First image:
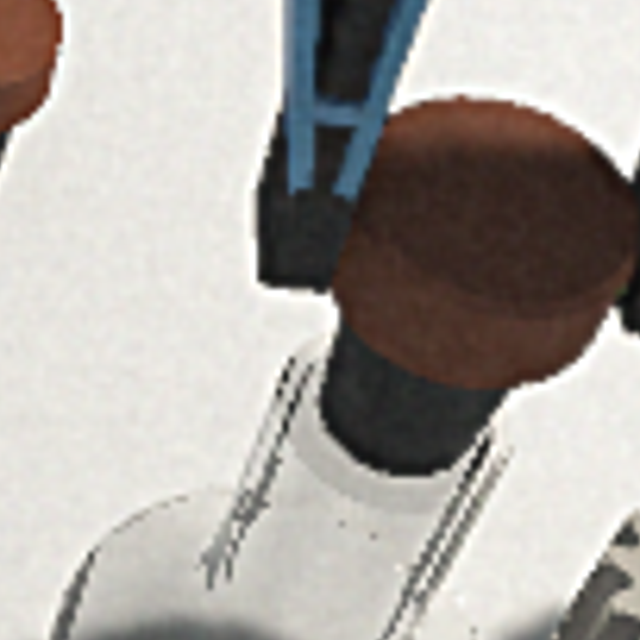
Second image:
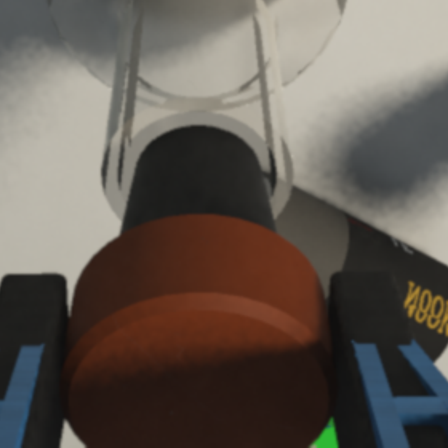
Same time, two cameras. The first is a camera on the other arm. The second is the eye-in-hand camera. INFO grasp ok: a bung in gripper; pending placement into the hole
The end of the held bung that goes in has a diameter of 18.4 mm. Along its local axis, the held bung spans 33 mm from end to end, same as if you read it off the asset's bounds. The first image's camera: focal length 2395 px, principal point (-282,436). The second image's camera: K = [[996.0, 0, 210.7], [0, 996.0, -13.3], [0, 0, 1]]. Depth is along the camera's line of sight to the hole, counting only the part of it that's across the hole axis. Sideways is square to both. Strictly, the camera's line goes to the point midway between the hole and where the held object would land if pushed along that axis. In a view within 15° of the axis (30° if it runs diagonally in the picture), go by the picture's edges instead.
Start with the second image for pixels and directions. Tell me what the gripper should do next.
It's lined up and straight, so push it straight in.
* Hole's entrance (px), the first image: (394,415)
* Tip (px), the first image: (396,412)
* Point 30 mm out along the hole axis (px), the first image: (488,217)
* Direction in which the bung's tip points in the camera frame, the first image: [-0.05, 0.57, 0.82]
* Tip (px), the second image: (198,177)
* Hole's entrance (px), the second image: (197,177)
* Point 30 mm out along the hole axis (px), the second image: (197,379)
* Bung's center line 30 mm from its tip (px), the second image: (198,380)
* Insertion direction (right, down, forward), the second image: [-0.01, -0.46, 0.89]
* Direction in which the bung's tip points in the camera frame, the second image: [-0.01, -0.47, 0.88]
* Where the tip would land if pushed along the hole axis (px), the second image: (198,176)
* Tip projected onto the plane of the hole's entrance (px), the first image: (395,414)
